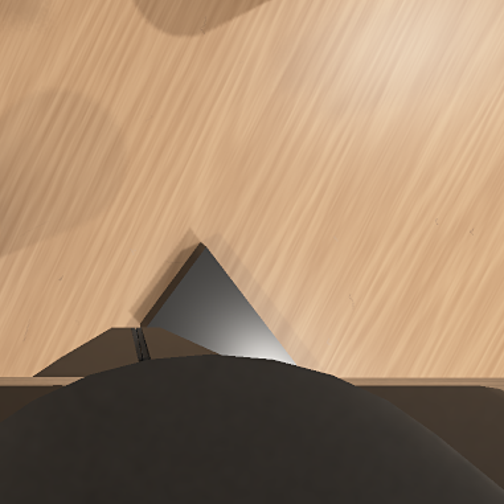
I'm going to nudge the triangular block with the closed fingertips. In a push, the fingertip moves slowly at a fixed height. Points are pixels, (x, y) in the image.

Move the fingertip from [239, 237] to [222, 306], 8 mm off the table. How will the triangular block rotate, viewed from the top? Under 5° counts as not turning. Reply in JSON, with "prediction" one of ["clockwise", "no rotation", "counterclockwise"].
{"prediction": "counterclockwise"}
